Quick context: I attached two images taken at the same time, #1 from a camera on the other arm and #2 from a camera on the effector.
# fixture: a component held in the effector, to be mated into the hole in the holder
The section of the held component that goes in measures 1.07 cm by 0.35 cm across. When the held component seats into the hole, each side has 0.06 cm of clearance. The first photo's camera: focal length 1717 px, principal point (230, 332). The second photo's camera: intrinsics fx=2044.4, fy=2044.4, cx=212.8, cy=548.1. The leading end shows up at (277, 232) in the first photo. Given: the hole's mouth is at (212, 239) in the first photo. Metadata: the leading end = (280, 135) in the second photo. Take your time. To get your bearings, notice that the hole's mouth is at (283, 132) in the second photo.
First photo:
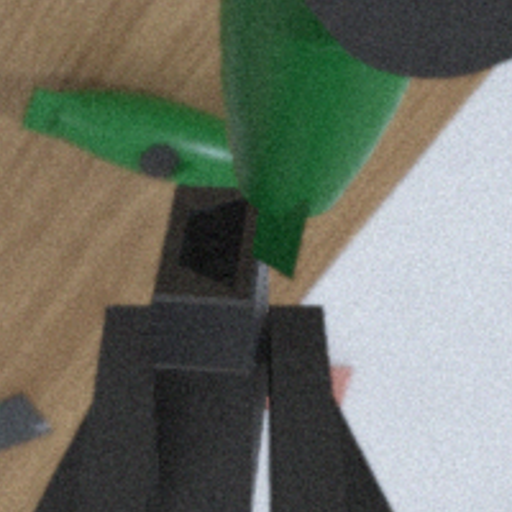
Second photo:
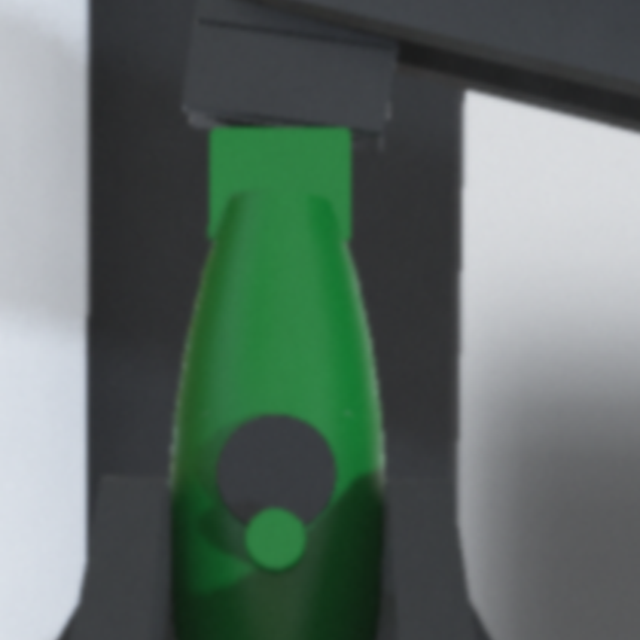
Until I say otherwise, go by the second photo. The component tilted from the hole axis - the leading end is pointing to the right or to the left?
Left
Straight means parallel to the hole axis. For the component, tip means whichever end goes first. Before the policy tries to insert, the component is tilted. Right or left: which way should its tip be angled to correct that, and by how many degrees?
Right, 8 degrees
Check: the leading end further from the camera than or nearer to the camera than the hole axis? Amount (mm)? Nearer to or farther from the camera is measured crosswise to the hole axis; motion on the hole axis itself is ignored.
Nearer, 5.2 mm
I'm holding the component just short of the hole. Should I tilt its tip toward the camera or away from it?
Toward the camera.
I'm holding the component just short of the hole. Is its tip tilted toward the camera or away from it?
Away from the camera.
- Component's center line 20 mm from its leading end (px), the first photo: (319, 35)
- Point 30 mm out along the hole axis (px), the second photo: (227, 503)
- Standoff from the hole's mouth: 1.1 mm
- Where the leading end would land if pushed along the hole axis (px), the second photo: (282, 120)
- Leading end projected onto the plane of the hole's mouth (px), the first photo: (277, 243)
